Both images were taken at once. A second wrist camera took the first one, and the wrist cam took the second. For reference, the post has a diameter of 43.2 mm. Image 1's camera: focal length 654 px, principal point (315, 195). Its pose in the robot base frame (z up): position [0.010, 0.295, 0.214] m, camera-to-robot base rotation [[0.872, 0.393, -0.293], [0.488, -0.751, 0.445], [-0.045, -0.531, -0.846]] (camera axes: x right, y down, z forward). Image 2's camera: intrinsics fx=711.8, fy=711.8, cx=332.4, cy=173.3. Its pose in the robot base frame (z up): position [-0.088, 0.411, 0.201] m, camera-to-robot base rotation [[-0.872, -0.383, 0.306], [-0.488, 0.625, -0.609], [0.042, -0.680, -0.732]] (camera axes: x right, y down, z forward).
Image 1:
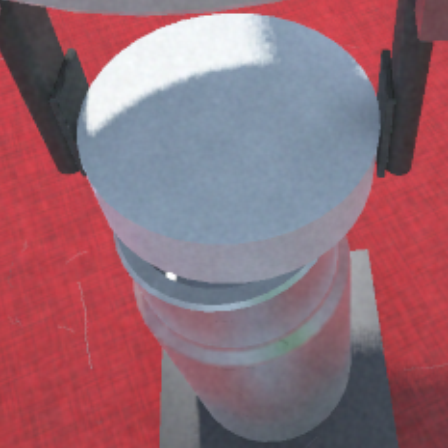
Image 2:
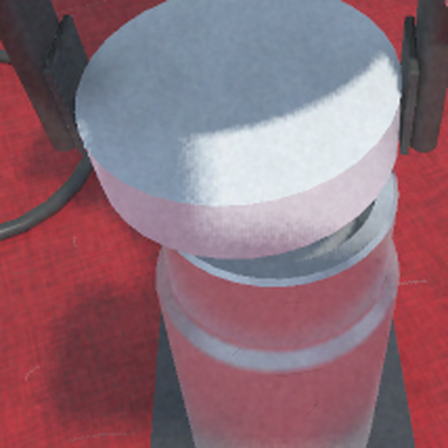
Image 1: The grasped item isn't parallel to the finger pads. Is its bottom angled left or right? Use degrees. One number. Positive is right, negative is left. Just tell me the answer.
-1
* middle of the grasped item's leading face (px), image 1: (236, 160)
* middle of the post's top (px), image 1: (223, 203)
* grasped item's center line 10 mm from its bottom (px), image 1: (232, 123)
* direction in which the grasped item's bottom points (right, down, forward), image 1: [-0.02, 0.57, 0.82]
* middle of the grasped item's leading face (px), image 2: (249, 135)
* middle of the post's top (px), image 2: (277, 181)
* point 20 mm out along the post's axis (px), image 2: (275, 95)
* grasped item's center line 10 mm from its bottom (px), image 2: (241, 90)
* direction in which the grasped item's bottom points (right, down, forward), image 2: [0.03, 0.65, 0.76]
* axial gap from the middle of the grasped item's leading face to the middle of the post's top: 12 mm
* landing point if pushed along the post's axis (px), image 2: (252, 186)
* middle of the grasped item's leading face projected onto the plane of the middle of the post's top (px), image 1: (245, 197)
